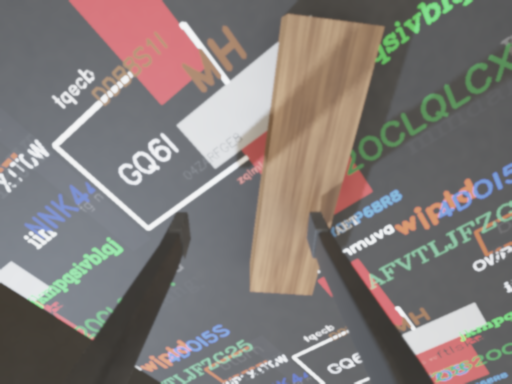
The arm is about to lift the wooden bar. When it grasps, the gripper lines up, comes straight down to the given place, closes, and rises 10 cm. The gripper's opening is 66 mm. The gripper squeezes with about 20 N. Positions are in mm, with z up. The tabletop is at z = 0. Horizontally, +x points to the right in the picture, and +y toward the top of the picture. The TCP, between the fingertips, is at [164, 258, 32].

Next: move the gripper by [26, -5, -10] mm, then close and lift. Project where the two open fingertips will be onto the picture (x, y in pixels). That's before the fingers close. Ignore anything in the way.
[237, 221] and [347, 221]

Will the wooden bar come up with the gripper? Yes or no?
Yes

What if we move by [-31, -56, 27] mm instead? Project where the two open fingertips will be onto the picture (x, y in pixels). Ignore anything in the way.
[137, 335] and [254, 334]

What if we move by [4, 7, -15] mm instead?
[199, 201] and [311, 200]

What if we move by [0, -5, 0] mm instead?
[190, 233] and [306, 233]

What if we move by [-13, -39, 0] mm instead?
[175, 278] and [282, 277]

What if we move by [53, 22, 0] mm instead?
[286, 189] and [410, 189]
